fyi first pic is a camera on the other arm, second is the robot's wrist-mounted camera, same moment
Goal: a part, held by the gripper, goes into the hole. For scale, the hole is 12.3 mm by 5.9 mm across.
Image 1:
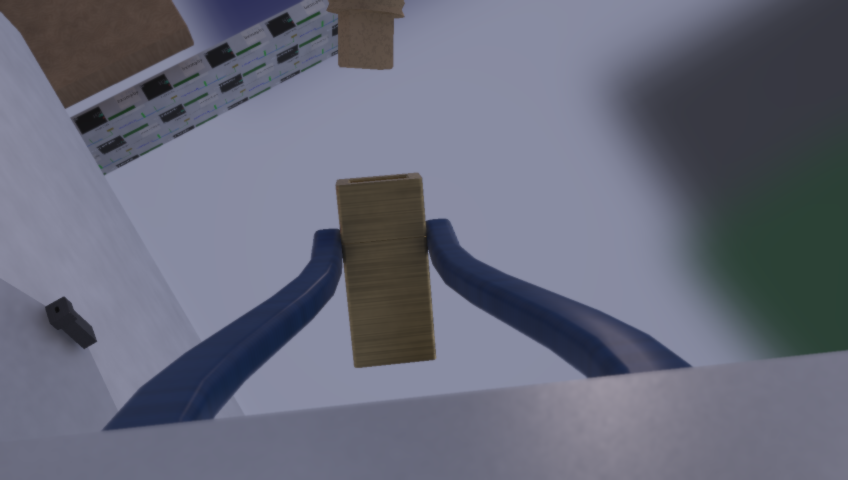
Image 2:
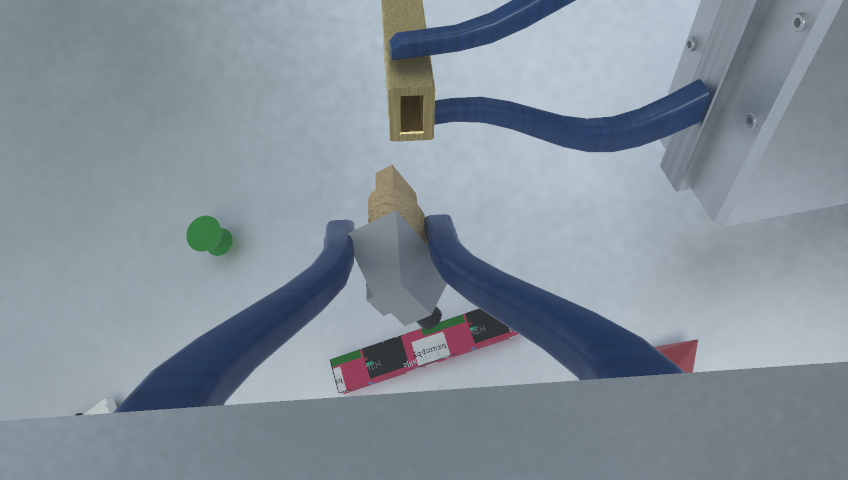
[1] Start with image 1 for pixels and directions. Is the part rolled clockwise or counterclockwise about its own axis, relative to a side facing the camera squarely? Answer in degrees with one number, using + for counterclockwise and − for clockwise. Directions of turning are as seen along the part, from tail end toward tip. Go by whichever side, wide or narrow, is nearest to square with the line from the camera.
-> 31
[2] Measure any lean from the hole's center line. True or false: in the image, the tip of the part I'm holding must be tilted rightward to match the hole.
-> True
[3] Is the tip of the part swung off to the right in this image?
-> No.
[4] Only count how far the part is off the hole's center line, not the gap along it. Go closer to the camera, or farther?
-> Closer.
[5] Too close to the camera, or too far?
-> Too far.
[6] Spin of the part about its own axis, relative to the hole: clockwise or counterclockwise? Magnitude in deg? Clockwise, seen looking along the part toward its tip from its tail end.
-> Counterclockwise, 31°
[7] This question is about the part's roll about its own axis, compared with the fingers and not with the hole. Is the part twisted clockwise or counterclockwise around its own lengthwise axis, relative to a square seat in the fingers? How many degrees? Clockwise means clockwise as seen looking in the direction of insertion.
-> Counterclockwise, 31°
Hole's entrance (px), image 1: [378, 178]
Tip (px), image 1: [365, 68]
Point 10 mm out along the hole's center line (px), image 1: [374, 132]
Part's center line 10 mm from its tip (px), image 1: [366, 20]
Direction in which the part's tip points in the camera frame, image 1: [-0.02, 0.98, 0.17]
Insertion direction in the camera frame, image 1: [0.08, 0.98, 0.20]
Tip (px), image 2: [396, 182]
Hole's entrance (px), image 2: [411, 115]
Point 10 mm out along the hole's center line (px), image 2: [414, 141]
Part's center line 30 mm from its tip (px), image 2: [401, 274]
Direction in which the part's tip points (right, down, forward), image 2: [-0.06, -0.71, 0.70]
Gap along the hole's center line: 24 mm
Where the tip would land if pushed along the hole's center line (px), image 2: [390, 117]
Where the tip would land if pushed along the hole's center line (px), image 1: [375, 176]
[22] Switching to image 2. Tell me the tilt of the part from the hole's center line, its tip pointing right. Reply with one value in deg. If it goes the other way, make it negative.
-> 1
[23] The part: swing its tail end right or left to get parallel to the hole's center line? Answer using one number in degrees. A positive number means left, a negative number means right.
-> -1
